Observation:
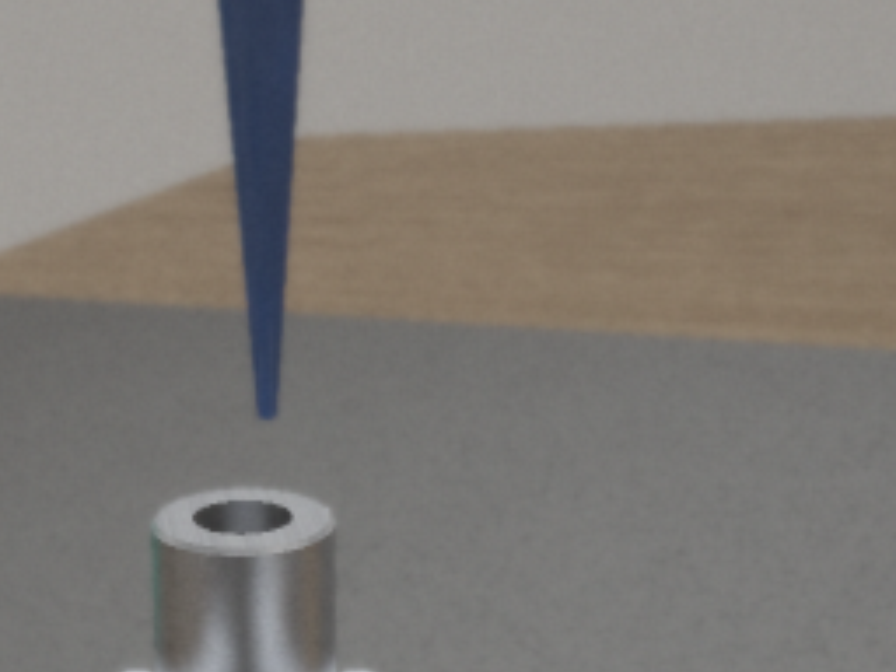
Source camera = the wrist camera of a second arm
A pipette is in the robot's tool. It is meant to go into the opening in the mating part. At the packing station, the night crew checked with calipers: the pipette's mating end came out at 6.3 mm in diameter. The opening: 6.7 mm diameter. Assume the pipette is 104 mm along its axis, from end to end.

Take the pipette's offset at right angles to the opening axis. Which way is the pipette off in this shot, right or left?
It's off to the right.

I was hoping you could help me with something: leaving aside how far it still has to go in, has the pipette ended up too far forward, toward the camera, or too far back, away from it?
forward
